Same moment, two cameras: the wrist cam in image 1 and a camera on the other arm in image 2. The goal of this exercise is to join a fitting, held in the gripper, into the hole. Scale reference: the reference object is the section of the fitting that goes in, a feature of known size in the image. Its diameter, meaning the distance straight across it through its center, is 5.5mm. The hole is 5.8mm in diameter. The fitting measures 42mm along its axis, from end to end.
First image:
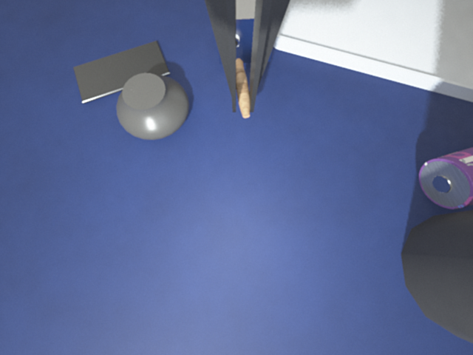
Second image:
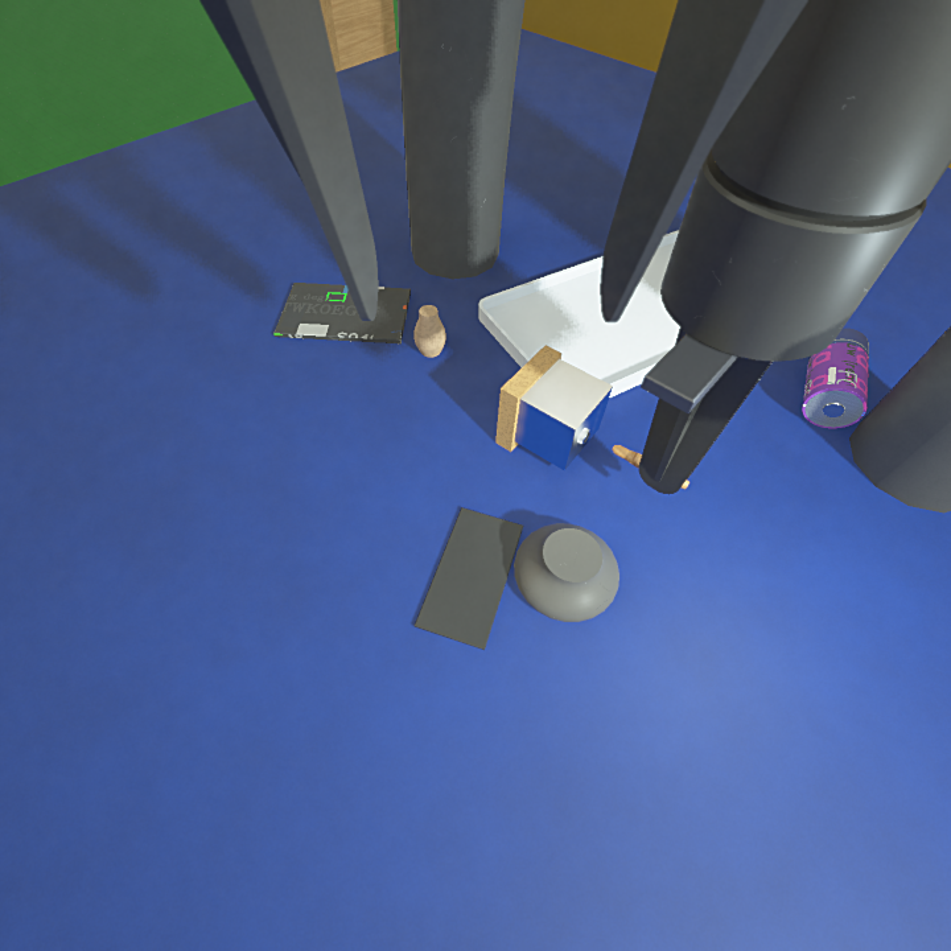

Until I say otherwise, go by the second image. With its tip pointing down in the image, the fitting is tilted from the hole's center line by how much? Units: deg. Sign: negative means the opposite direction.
2
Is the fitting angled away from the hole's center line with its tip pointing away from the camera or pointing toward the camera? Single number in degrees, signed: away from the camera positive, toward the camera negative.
-2
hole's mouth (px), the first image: (233, 43)
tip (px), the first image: (238, 59)
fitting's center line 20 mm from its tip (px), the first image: (242, 85)
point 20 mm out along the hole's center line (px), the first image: (235, 67)
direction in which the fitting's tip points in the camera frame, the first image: [-0.11, -0.96, 0.27]
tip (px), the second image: (613, 447)
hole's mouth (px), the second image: (586, 437)
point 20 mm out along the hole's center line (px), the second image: (619, 455)
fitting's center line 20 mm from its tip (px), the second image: (647, 465)
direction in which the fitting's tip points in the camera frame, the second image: [-0.82, -0.48, 0.30]
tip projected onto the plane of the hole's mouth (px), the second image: (589, 434)
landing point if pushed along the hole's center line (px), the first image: (237, 42)
